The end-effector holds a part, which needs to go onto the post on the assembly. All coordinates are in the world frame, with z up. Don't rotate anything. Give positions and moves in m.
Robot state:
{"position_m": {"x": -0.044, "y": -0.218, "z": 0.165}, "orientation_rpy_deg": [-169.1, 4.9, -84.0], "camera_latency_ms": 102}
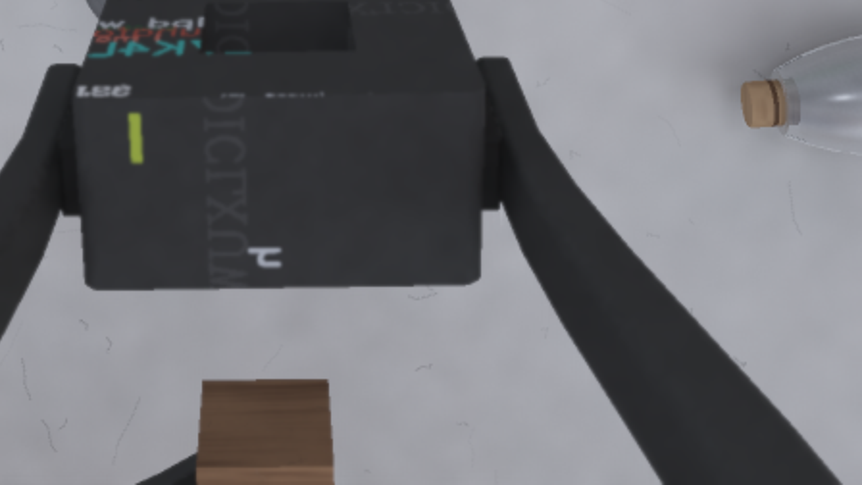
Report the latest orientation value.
[-169.1, 4.9, -84.0]
